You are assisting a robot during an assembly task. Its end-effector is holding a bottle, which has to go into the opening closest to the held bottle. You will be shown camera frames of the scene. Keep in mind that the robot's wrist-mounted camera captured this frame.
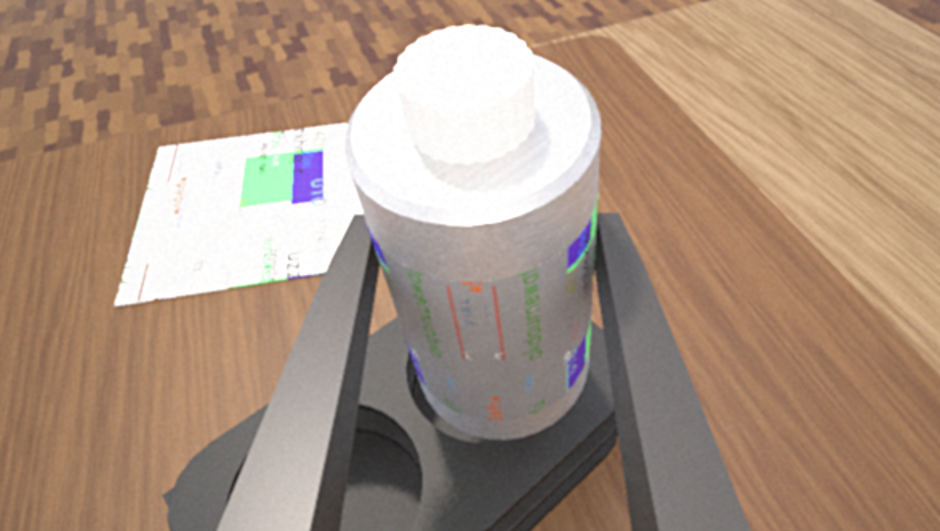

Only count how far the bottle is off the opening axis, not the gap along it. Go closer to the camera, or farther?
Farther.

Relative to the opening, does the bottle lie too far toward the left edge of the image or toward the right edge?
It lies too far toward the right edge.

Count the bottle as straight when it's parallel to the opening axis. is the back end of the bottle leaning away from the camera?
no

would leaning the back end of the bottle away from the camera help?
yes

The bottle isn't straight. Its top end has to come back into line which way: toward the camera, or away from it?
away

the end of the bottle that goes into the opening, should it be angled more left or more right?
left
